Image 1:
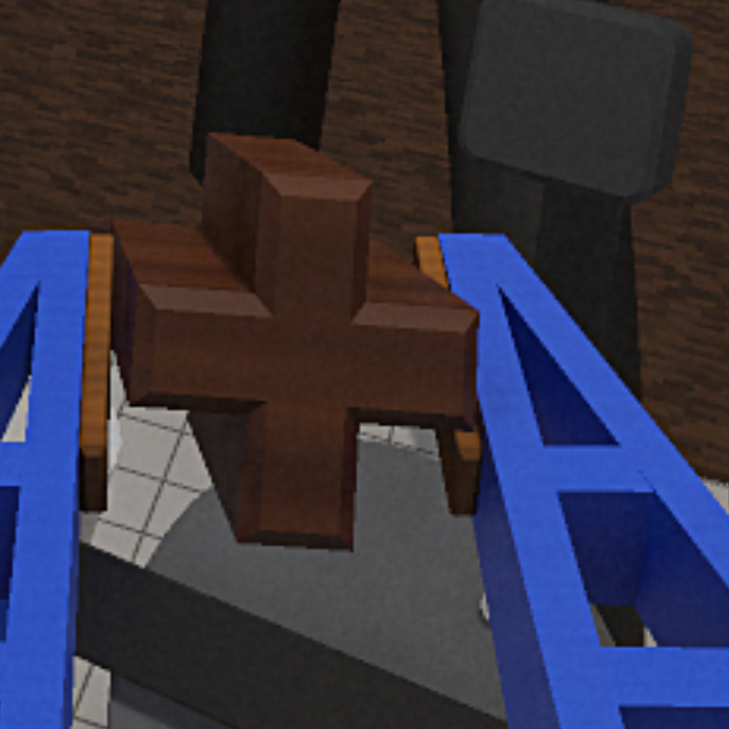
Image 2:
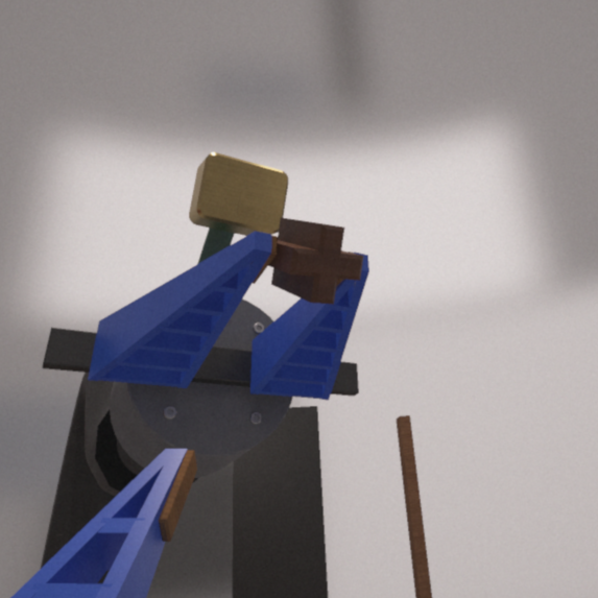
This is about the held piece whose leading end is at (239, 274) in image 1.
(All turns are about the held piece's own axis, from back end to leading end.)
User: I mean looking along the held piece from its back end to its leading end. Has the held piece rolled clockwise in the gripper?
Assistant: Yes

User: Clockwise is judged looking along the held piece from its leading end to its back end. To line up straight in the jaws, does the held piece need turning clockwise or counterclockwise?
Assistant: Clockwise
